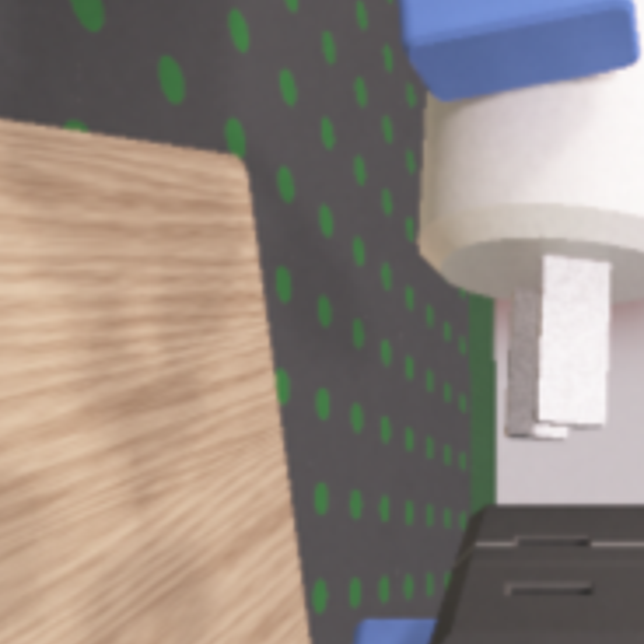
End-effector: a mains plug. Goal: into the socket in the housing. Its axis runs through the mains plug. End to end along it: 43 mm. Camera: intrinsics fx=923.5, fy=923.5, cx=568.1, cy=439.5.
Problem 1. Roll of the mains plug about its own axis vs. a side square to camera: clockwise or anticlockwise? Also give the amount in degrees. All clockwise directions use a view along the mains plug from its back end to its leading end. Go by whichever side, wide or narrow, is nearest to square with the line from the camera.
14.9° anticlockwise
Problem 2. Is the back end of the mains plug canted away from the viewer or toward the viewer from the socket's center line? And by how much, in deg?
19.9° away
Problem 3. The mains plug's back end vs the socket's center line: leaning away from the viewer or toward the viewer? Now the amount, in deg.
19.9° away
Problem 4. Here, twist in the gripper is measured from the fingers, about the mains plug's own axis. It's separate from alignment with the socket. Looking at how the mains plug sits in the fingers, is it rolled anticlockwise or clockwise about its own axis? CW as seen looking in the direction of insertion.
Anticlockwise
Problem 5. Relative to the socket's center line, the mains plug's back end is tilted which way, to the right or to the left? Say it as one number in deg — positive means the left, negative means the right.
-2.6
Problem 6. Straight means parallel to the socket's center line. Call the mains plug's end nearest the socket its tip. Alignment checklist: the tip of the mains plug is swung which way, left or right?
left
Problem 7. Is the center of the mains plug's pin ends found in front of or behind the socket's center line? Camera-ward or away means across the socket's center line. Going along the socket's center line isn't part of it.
Behind
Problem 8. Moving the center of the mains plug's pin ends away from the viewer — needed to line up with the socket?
No
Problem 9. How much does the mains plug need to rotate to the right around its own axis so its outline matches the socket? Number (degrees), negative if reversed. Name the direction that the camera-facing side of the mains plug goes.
-15.9
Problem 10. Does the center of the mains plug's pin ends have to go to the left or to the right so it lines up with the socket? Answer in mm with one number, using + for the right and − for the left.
-0.1
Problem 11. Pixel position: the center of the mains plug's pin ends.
[551, 433]
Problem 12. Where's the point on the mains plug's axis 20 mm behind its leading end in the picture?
[559, 236]
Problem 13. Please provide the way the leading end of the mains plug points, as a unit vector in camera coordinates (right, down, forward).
[-0.04, 0.99, -0.11]
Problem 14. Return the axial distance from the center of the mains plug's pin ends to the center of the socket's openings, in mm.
11.5
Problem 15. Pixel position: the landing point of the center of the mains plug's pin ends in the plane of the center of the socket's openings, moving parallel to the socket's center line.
[551, 544]
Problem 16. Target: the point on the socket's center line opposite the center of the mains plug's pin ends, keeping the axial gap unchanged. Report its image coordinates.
[550, 446]
